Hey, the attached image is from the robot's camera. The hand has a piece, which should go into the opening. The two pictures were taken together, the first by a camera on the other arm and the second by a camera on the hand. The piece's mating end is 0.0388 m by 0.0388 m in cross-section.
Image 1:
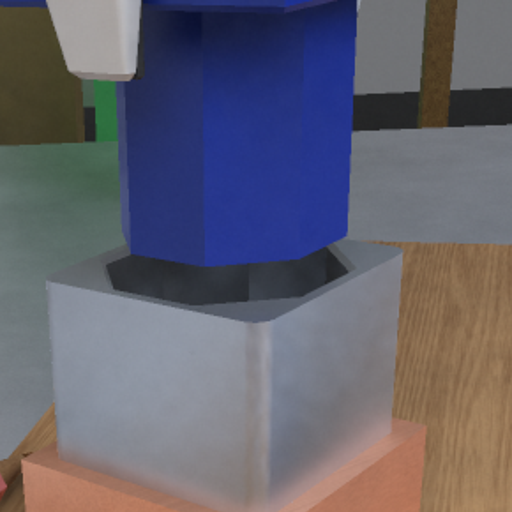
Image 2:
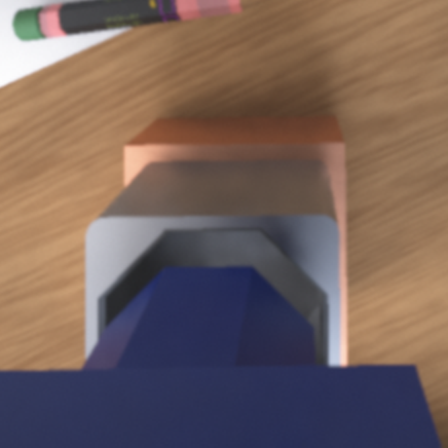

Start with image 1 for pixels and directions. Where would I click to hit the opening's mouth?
[224, 263]
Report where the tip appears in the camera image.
[231, 233]
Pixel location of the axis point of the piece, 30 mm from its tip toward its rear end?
[231, 60]
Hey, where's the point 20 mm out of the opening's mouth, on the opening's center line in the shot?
[224, 154]
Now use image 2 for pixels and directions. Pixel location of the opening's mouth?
[213, 344]
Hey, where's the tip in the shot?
[209, 373]
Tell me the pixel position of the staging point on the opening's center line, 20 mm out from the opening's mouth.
[193, 424]
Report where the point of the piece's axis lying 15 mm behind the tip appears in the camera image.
[193, 438]
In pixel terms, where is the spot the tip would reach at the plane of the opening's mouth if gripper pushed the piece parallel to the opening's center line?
[214, 352]
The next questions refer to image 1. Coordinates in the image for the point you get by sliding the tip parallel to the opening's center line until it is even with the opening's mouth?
[231, 264]
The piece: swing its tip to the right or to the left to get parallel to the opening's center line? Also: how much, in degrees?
0 degrees
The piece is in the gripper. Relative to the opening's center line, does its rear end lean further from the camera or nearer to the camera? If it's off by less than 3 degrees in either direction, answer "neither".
neither
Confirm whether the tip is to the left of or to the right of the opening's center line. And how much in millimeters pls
right, 1.2 mm
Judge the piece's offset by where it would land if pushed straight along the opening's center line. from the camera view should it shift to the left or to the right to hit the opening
to the left
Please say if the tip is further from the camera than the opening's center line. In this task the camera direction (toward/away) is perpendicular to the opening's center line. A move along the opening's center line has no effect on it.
no
